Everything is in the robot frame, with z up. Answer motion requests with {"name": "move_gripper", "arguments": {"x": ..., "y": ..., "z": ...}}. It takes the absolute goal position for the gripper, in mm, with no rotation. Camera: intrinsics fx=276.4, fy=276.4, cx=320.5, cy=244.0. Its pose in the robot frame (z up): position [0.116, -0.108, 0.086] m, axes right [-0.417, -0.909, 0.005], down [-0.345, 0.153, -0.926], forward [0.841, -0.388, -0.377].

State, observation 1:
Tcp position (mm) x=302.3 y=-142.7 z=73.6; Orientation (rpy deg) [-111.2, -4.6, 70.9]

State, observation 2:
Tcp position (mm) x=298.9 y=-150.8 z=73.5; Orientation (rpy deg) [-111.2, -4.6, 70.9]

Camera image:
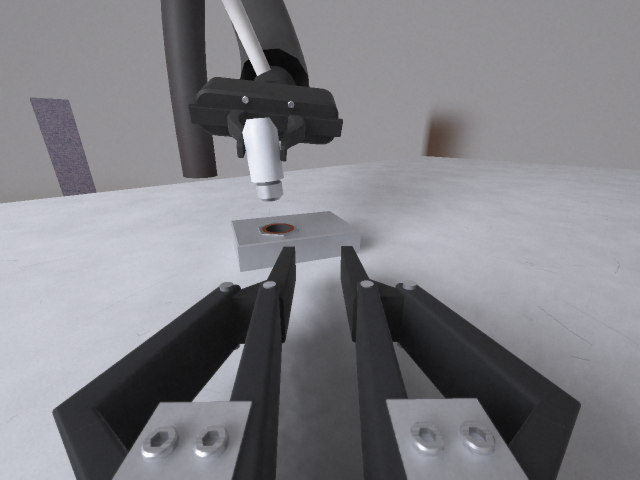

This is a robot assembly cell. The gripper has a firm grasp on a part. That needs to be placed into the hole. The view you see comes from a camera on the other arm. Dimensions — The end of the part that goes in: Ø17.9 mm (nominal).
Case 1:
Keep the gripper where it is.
{"name": "move_gripper", "arguments": {"x": 298.9, "y": -150.8, "z": 73.5}}

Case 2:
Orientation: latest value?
[-111.2, -4.6, 70.9]

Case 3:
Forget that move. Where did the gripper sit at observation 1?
x=302.3 y=-142.7 z=73.6
